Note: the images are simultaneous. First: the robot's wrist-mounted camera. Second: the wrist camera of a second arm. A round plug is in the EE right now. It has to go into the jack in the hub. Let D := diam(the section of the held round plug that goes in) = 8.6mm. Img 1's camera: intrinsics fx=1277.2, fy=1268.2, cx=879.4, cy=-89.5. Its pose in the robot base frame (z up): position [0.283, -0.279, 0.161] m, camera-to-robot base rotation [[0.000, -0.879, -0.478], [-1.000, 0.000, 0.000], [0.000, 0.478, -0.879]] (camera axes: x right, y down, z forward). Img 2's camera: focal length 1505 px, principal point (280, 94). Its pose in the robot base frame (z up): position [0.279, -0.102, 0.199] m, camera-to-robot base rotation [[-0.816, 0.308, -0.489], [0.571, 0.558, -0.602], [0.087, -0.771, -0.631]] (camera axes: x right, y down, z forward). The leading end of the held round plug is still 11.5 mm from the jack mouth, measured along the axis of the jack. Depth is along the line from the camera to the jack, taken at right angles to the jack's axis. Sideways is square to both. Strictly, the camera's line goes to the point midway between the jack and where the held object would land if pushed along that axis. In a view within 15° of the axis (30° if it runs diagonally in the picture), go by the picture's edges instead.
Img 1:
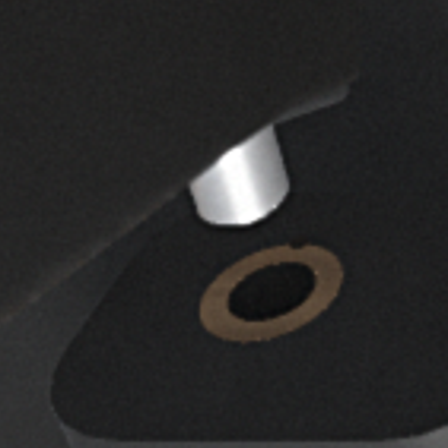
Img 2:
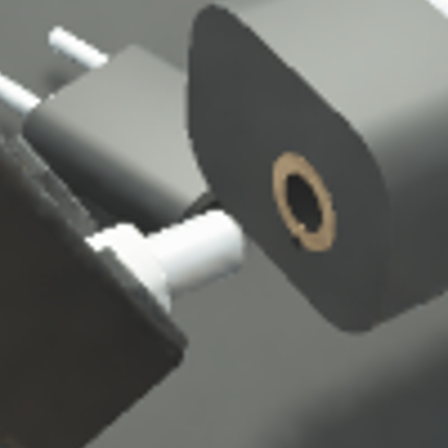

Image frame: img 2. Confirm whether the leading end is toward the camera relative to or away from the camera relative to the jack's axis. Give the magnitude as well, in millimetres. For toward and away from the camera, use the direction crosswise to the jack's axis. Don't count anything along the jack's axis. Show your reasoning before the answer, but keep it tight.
Img 2: leading end at (233, 237), jack at (303, 202)
Img 1: leading end at (246, 204), jack at (272, 291)
Let g be the gap along the axis, d the offset away from img 2's camera, and s the offset downward in img 2
s ≈ 0.7 mm
In img 2 it looks 10.3 mm out along the axis: 0.88 g + 0.48 d = 10.3
In img 1 it looks 0.1 mm across the axis (right is positive): 0.95 d - 0.31 s = 0.1
Solving: g = 11.5 mm, d = 0.3 mm
Answer: away, 0.3 mm
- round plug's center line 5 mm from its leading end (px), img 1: (235, 167)
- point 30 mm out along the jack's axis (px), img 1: (201, 62)
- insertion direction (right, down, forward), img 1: [0.00, 0.88, 0.48]
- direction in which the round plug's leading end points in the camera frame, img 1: [0.00, 0.88, 0.48]
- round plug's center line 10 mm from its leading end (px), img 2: (168, 265)
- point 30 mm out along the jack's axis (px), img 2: (109, 284)
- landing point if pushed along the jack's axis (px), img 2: (304, 207)
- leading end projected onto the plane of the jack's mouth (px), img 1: (272, 286)
